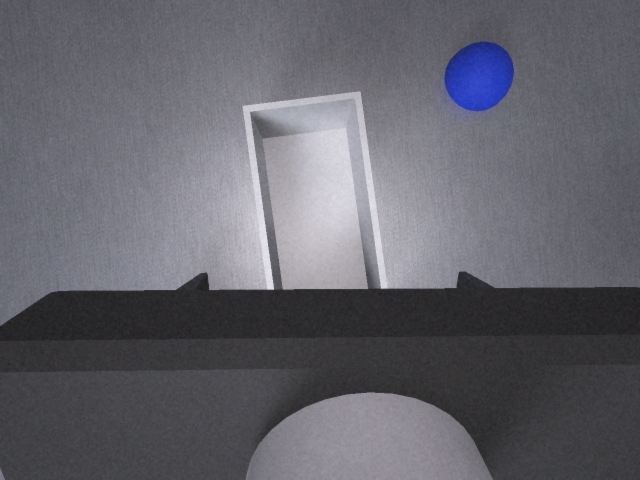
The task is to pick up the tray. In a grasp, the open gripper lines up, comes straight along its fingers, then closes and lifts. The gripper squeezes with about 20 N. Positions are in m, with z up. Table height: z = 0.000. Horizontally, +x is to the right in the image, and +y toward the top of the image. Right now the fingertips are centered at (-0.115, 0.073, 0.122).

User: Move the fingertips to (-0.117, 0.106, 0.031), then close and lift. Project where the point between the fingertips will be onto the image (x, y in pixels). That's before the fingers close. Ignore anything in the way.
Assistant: (322, 219)

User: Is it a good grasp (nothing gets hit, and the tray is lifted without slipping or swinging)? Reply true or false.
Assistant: true

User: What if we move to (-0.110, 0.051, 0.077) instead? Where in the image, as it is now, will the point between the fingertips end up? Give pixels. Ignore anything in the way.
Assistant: (338, 312)

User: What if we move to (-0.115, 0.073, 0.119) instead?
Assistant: (333, 279)

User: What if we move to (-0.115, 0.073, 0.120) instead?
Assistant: (333, 279)

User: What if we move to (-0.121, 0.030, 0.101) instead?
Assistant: (319, 365)

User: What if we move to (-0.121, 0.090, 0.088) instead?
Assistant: (318, 242)

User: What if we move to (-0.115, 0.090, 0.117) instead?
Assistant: (334, 240)

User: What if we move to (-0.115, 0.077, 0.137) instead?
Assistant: (336, 275)
